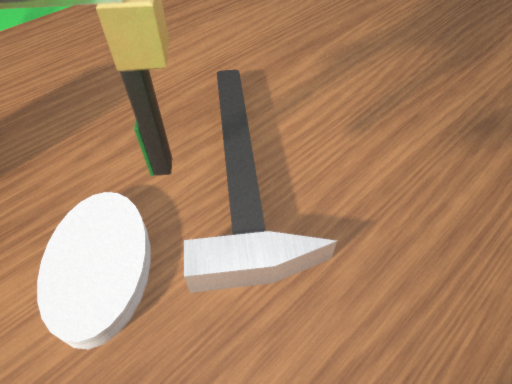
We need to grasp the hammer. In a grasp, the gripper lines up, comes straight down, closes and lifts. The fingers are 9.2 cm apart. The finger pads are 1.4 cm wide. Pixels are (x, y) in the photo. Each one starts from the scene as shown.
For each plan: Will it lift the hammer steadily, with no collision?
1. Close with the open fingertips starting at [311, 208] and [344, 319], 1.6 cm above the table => No.
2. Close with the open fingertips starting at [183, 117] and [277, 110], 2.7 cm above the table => No.
